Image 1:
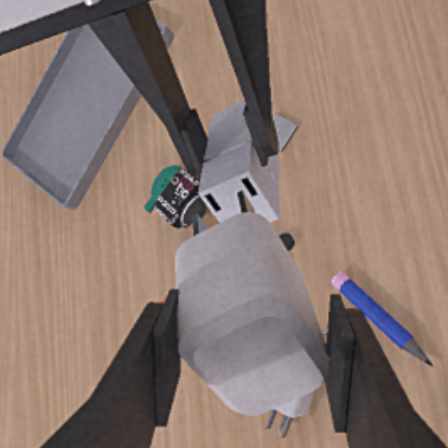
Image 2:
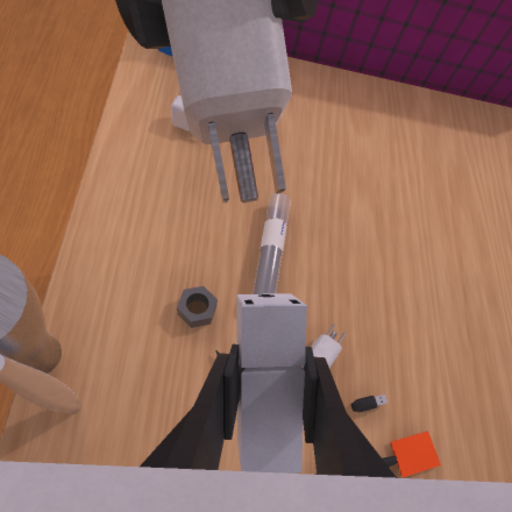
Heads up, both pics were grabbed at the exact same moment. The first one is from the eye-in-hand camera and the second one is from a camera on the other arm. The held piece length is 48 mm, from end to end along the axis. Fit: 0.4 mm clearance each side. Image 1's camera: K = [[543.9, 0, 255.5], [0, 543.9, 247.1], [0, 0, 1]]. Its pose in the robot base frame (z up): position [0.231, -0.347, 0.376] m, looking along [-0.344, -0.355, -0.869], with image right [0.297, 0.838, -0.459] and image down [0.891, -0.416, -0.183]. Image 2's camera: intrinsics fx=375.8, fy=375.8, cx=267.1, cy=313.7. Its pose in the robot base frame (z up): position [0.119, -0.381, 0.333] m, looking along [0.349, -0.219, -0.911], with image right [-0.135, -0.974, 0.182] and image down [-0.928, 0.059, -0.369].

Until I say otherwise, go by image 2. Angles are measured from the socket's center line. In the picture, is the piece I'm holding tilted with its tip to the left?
No
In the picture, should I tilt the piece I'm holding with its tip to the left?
Yes
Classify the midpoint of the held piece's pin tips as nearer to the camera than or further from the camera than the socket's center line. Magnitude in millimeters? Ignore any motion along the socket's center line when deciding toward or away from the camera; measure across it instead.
13.0 mm nearer
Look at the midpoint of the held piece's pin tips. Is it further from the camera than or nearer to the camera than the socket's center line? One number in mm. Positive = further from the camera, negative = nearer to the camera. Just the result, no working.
-13.0
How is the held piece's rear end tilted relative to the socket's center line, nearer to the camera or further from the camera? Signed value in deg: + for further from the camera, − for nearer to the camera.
-1
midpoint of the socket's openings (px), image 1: (239, 207)
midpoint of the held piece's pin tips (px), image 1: (233, 226)
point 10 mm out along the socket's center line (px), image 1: (237, 227)
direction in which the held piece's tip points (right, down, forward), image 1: [-0.14, -0.59, 0.80]
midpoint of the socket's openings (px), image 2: (269, 298)
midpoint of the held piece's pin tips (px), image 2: (251, 199)
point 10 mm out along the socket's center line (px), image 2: (269, 264)
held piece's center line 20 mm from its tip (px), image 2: (236, 109)
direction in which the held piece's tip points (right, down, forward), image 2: [0.17, 0.96, 0.22]
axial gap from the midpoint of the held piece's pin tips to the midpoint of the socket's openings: 26.3 mm
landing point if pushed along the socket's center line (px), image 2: (251, 306)
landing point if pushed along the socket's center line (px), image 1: (237, 168)
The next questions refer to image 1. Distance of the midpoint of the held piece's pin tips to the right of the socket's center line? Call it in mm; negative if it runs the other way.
-1.4
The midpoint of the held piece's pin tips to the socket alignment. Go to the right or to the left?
right
